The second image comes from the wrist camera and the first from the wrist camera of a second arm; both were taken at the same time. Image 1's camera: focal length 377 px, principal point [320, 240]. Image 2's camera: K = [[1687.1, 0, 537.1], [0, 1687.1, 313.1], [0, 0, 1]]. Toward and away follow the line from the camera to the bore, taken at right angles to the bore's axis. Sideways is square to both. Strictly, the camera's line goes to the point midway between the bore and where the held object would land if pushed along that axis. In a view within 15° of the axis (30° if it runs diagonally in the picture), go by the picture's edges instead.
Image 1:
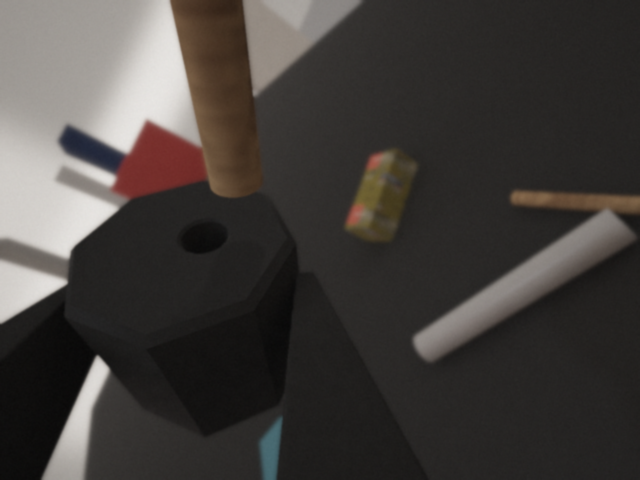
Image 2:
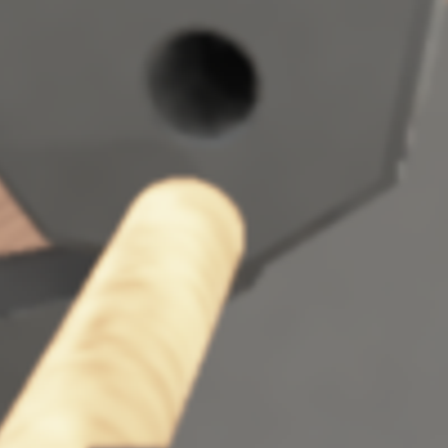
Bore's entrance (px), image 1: [204, 235]
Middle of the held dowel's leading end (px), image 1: [236, 182]
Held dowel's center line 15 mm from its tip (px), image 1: [220, 83]
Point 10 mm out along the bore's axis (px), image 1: [188, 189]
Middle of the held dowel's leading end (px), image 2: [185, 234]
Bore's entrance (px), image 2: [201, 87]
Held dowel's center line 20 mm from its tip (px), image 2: [133, 343]
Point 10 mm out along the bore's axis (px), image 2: [173, 118]
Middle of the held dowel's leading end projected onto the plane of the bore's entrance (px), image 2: [216, 190]
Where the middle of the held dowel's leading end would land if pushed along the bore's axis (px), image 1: [249, 236]
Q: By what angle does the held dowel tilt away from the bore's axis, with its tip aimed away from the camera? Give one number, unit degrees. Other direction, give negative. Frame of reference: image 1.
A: -2
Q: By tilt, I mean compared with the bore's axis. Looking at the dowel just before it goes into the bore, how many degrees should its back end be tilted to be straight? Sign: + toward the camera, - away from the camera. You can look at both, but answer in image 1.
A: +2°
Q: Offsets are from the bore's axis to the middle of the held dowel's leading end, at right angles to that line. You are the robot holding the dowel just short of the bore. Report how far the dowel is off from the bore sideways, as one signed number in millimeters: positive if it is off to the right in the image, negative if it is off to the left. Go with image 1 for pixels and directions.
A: +7.4 mm
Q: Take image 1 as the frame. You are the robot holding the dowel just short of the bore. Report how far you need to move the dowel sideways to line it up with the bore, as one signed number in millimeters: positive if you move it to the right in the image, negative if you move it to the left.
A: -7.4 mm
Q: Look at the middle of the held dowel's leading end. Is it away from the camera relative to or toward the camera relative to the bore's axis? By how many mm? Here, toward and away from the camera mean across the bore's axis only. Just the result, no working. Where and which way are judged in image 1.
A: 3.5 mm toward
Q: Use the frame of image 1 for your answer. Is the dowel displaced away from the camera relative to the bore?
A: No
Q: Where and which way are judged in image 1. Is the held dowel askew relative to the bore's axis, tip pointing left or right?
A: Left
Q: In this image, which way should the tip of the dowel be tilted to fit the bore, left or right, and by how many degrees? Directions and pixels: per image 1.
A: Right, 3 degrees
